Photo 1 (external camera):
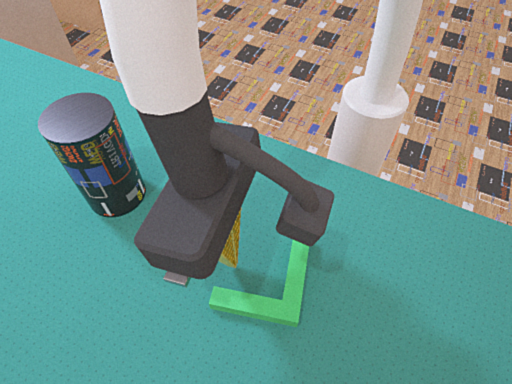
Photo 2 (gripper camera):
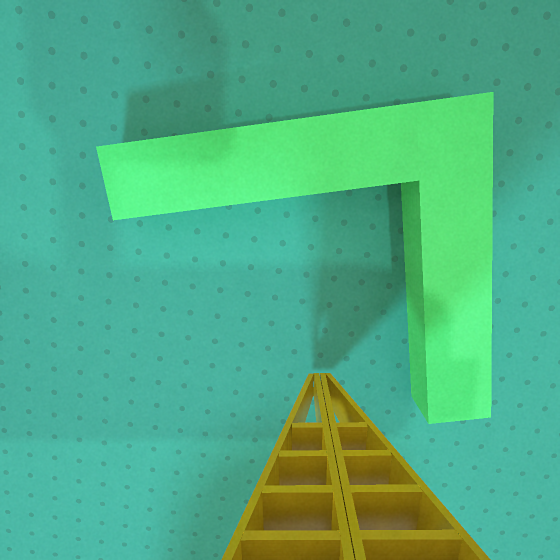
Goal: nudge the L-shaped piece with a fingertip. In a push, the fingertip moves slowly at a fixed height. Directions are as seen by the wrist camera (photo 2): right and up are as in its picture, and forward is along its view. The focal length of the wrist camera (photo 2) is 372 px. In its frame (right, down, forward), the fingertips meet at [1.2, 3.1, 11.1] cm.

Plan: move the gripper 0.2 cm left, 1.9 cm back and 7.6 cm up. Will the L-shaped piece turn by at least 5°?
Yes

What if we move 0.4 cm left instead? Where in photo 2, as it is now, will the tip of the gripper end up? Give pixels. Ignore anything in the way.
[304, 385]
